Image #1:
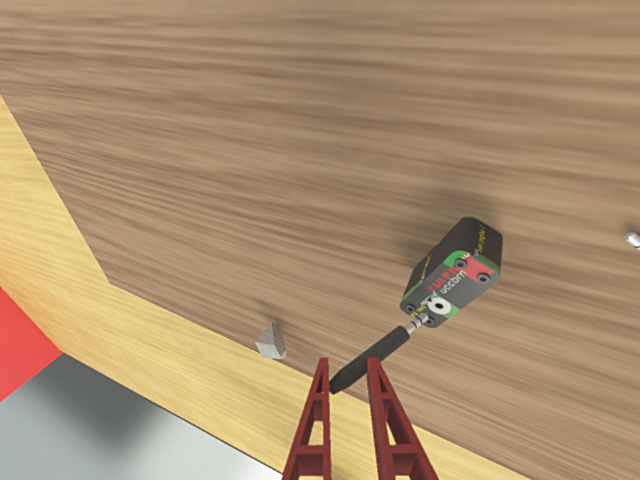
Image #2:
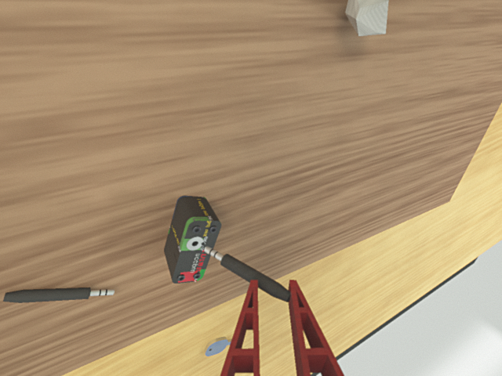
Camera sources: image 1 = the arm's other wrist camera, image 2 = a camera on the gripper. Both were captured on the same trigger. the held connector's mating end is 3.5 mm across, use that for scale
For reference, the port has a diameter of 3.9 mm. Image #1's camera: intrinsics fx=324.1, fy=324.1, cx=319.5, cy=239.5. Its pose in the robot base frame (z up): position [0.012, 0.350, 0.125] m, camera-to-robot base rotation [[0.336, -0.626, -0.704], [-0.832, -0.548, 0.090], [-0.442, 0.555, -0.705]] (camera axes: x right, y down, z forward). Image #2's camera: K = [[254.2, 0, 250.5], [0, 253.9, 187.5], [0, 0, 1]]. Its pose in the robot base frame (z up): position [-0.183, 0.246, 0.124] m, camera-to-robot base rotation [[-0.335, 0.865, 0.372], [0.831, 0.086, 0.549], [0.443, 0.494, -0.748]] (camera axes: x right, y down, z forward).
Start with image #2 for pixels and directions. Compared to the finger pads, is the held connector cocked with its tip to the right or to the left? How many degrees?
53 degrees left
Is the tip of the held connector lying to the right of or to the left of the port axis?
right
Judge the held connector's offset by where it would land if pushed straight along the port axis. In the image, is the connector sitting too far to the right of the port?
Yes
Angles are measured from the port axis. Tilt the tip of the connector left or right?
Right
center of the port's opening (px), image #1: (439, 305)
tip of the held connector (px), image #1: (425, 315)
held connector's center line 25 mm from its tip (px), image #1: (384, 347)
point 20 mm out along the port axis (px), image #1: (430, 340)
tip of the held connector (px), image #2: (206, 248)
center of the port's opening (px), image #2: (195, 243)
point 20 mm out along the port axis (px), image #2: (205, 269)
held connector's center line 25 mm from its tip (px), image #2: (240, 269)
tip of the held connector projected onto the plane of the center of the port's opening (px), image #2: (202, 240)
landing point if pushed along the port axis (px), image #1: (429, 304)
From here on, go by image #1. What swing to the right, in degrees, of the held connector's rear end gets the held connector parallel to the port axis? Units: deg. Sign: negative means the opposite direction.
27
